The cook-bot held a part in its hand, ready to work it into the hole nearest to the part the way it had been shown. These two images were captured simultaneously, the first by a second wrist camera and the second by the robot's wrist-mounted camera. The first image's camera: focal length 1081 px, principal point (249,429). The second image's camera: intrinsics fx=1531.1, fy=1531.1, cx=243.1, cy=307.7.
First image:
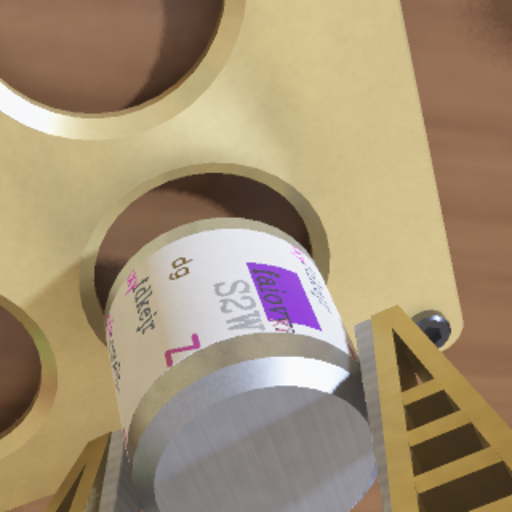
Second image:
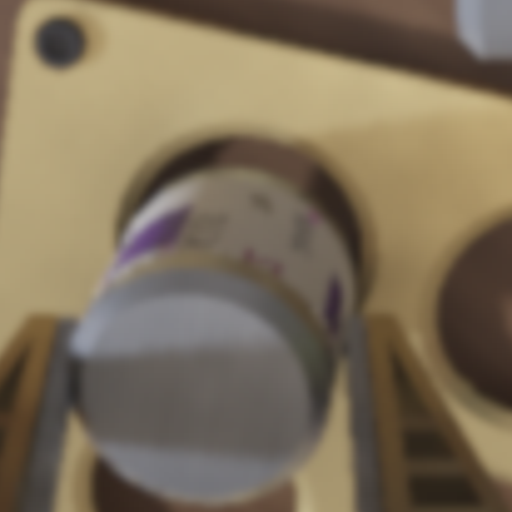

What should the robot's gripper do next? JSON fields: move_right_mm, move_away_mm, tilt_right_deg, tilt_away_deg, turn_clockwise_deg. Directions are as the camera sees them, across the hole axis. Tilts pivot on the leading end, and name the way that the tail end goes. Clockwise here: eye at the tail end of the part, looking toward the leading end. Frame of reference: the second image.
{"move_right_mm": -0.3, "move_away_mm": 0.0, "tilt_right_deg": 0, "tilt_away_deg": 0, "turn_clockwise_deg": 0}
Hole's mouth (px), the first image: (207,279)
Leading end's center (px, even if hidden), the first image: (213,307)
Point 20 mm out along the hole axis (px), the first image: (237,373)
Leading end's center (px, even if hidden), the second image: (240,271)
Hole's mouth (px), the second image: (245,249)
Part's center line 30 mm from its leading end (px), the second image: (196,395)
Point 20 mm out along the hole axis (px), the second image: (219,322)
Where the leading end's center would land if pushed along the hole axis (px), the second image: (247,250)
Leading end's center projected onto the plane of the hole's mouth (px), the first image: (204,280)
